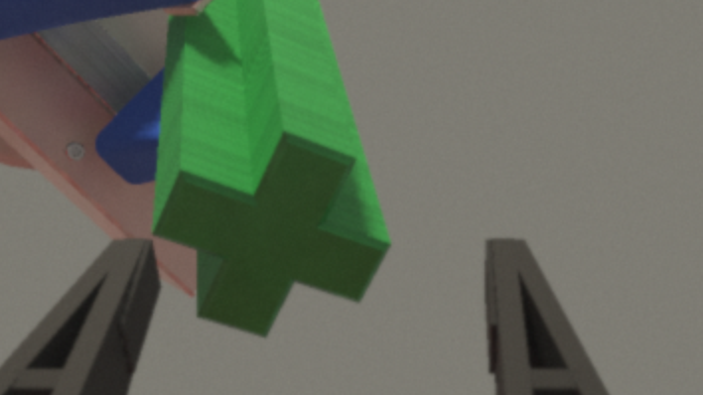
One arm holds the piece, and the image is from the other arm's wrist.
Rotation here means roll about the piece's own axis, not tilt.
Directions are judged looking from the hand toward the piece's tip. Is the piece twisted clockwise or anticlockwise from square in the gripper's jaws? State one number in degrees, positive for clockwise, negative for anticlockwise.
28
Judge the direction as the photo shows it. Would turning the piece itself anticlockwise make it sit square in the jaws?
No
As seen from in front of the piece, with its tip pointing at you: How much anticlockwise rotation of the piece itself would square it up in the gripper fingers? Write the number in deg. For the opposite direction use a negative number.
-28
